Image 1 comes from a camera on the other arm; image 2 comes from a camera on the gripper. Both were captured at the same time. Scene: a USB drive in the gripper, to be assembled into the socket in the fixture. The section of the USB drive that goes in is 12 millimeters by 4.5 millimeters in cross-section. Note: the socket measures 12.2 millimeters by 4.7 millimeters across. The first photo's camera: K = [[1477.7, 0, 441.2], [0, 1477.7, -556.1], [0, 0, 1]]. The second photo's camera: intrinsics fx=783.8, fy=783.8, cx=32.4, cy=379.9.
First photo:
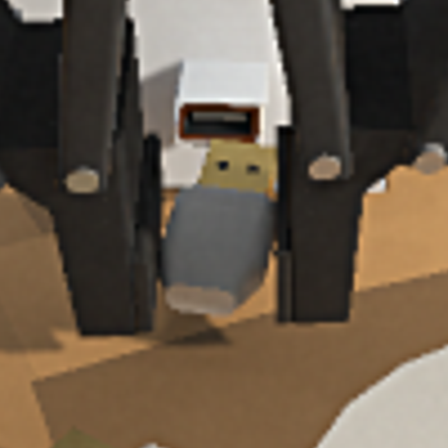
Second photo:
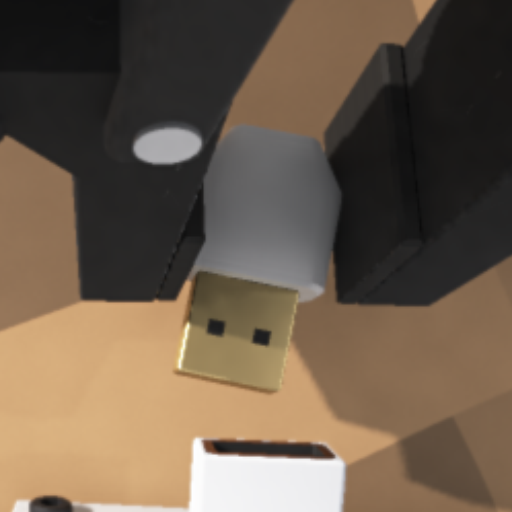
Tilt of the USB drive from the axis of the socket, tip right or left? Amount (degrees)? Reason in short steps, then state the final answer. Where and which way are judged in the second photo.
Tip at (225, 382)
30 mm back along its center line: (273, 140)
If it were straight, that would be at (241, 114)
The difference has a component of 33.1 px right
At about 9.01 px/mm, that's 33.1 / 9.01 = 3.7 mm
Its back end leans asin(3.7 / 30) = 7° that way, so its tip points left
Final answer: left, 7°
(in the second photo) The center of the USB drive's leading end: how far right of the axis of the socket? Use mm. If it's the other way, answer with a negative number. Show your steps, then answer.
Tip at (225, 382), socket at (266, 448)
Gap along the axis ≈ 7.5 mm
Pushed straight in, it lands at (221, 444)
Its miss has a component of 45.4 px left
Scale that way ≈ 8.79 px/mm
Offset = 45.4 / 8.79 = 5.2 mm
Final answer: -5.2
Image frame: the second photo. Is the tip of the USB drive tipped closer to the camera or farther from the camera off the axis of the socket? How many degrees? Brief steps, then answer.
If it were straight, the USB drive would be seen about 79° from end-on
It's seen about 98° from end-on
Its back end leans 98 - 79 = 19° farther from the camera, so its tip points closer to the camera
Final answer: closer, 19°
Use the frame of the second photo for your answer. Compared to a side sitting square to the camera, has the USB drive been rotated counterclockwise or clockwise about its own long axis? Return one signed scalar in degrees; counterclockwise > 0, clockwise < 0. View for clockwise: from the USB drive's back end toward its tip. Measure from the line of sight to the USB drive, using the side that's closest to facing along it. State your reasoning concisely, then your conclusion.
Across its tip, its midline runs from (174, 371) to (276, 393)
Square to the camera, that would run from (174, 373) to (277, 392)
So it's rolled about 10° counterclockwise
Final answer: 10
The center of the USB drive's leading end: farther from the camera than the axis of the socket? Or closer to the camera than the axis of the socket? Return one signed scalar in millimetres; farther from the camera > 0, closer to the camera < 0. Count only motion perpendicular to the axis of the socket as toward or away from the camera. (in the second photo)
0.3
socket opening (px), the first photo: (219, 123)
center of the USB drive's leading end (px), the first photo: (245, 151)
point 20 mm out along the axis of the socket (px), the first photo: (212, 183)
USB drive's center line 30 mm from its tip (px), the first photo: (200, 300)
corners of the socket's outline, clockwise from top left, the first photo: (185, 108), (254, 111), (252, 137), (183, 134)
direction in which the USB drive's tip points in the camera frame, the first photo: [0.11, -0.32, 0.94]
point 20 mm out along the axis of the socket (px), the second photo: (279, 276)
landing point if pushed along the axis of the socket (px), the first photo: (246, 130)
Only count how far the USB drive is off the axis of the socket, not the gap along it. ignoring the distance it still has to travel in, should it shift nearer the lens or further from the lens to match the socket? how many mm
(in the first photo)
nearer the lens, 1.1 mm
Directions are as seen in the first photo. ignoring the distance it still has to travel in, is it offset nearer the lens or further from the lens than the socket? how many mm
further from the lens, 1.1 mm
